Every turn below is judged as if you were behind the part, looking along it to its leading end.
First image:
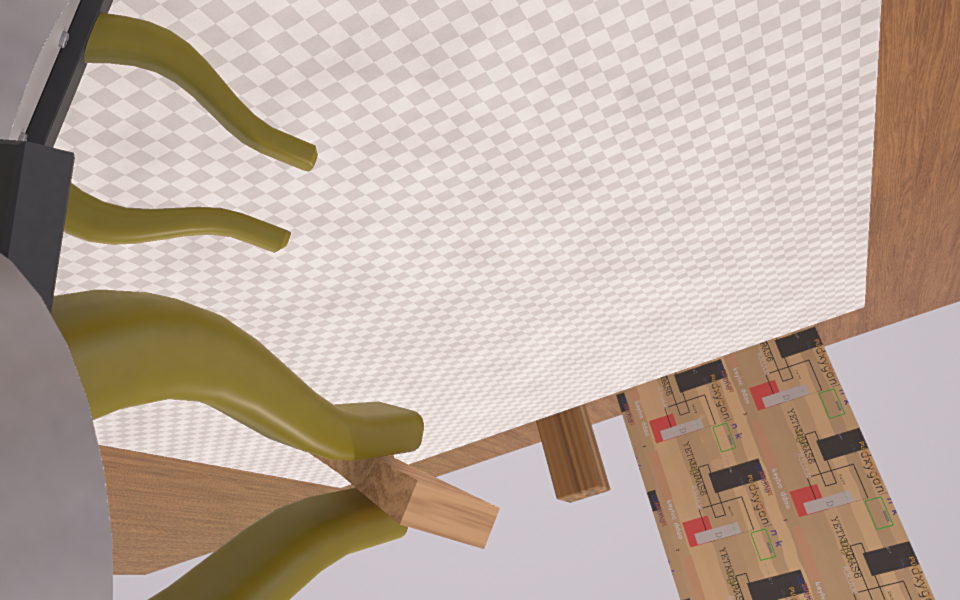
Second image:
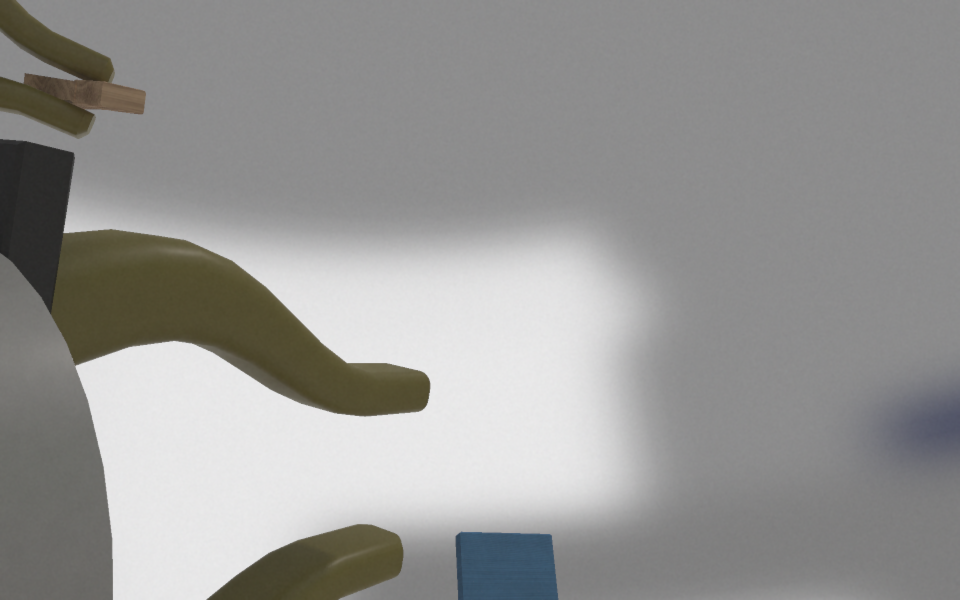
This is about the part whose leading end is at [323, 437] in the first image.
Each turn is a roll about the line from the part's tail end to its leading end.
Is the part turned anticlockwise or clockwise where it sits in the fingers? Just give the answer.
clockwise
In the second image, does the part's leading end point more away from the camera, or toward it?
toward
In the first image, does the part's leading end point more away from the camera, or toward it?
away
